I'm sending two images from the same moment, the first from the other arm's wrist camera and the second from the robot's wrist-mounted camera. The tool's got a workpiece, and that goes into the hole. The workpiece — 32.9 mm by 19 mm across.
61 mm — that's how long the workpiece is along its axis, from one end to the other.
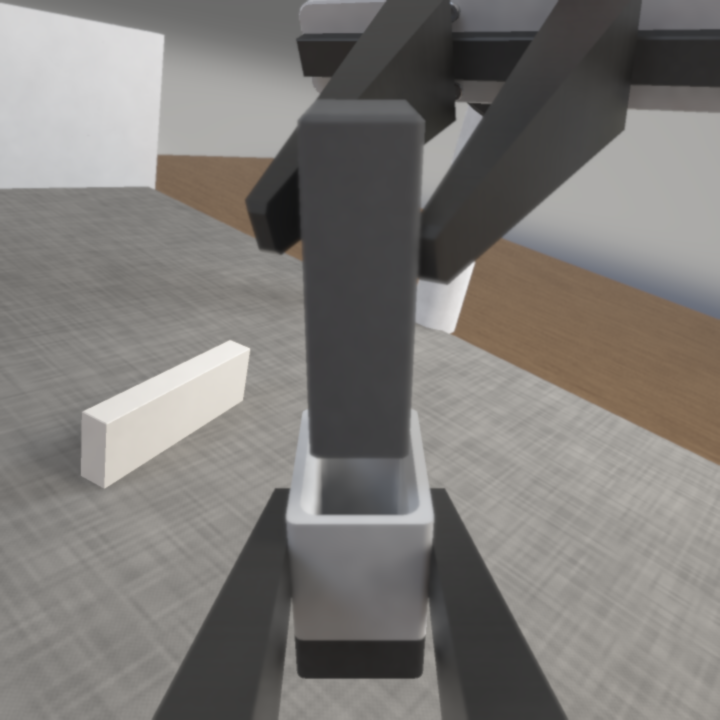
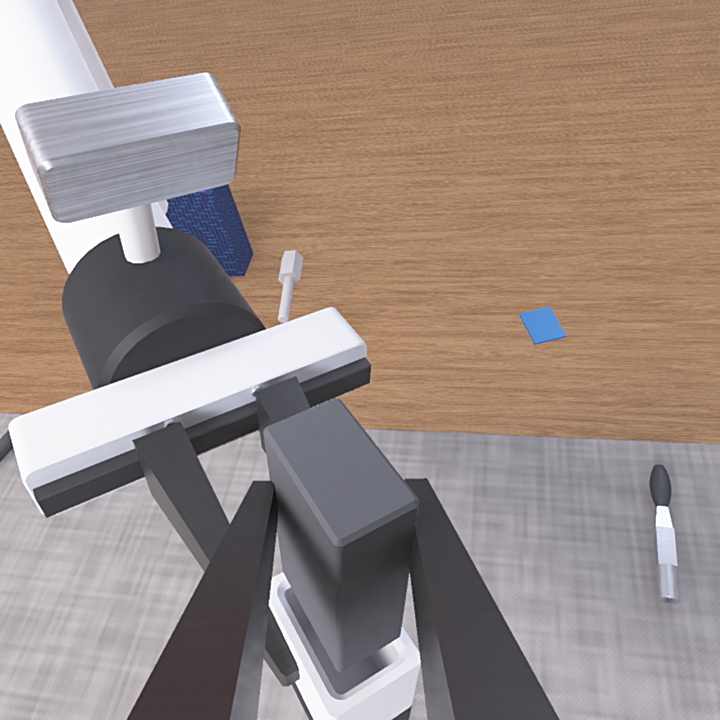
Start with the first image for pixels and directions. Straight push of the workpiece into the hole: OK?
Yes. It's lined up and straight, so push it straight in.
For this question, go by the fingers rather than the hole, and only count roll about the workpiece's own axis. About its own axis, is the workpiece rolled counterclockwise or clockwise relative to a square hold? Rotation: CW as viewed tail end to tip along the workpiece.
Counterclockwise
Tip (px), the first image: (359, 416)
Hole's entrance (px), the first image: (360, 458)
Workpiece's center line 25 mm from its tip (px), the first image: (359, 306)
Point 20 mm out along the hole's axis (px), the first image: (360, 378)
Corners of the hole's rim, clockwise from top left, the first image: (319, 418), (400, 418), (410, 508), (309, 508)
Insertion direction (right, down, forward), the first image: [0.00, 0.89, 0.45]
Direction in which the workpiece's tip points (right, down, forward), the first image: [0.00, 0.90, 0.44]
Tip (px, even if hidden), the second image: (339, 602)
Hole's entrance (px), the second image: (339, 620)
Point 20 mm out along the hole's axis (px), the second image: (338, 585)
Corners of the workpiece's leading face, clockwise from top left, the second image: (285, 570), (338, 543), (397, 635), (340, 670)
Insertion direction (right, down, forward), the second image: [-0.02, 0.73, 0.68]
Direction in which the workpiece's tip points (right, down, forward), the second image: [-0.02, 0.73, 0.69]
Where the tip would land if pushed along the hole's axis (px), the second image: (339, 620)
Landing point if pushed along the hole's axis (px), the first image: (359, 458)
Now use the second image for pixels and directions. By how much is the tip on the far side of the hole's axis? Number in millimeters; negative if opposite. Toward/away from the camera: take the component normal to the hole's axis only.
0.1
